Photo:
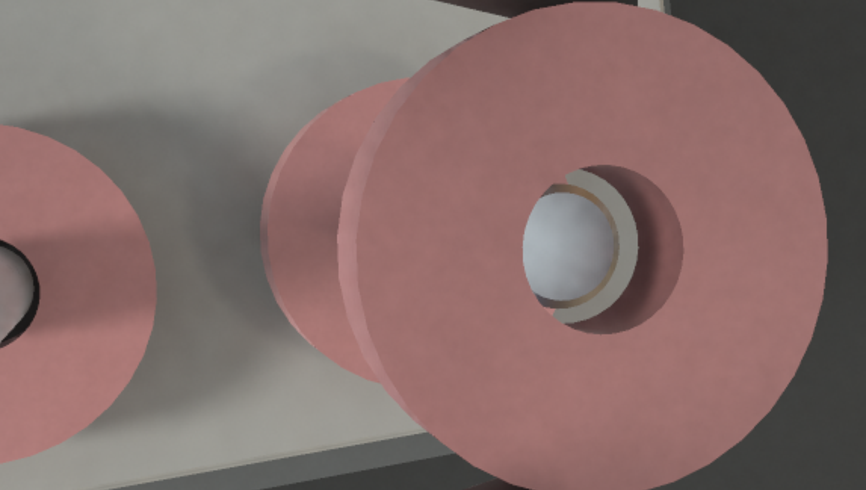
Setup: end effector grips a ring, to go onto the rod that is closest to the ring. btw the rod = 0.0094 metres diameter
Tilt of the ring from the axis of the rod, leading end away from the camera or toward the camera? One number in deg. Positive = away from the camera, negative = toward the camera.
0
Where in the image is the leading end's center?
x=565, y=245
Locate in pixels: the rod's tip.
x=562, y=246
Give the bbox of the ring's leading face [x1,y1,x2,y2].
[336, 19, 771, 472]
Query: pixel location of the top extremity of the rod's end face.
x=568, y=192
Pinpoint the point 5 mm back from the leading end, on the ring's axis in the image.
x=585, y=247
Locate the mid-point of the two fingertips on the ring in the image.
x=592, y=244
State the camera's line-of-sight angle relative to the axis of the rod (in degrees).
17°
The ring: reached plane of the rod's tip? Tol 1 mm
yes
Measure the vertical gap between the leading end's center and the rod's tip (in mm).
0.3 mm
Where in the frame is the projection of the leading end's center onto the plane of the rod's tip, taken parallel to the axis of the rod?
x=564, y=245
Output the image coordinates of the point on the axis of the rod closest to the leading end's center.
x=563, y=246
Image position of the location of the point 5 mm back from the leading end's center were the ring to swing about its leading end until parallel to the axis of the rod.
x=585, y=247
